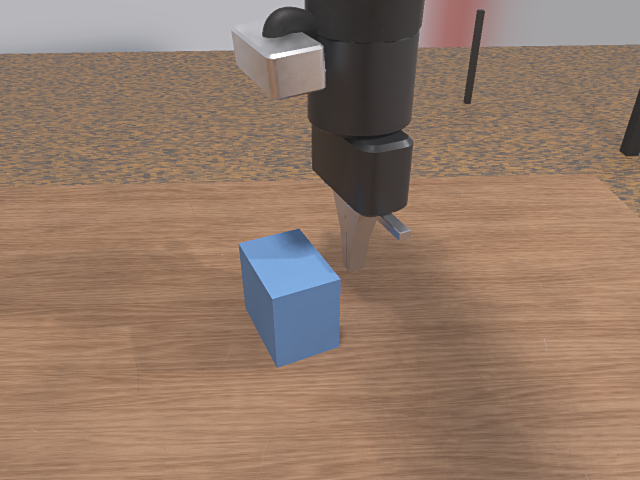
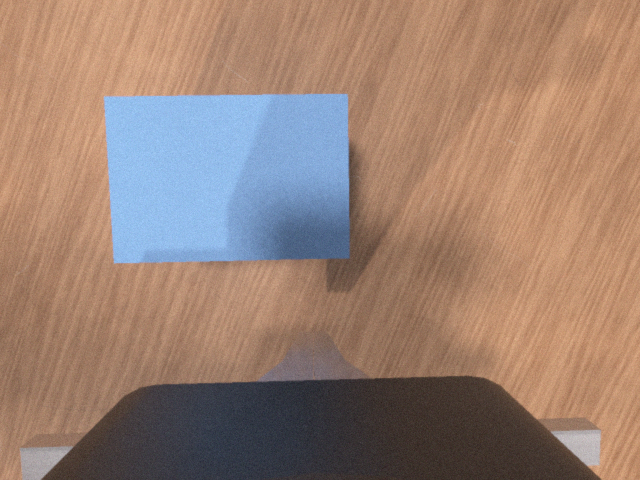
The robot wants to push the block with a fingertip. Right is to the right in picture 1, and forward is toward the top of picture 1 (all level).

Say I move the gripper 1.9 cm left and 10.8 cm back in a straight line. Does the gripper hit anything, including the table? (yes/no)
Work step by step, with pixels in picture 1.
Path of the gripper's tip: [353, 267] to [330, 378]
Height above the table: 1.8 cm to 1.8 cm
After 5.5 cm, a finger hits the block at [334, 272].
Answer: yes
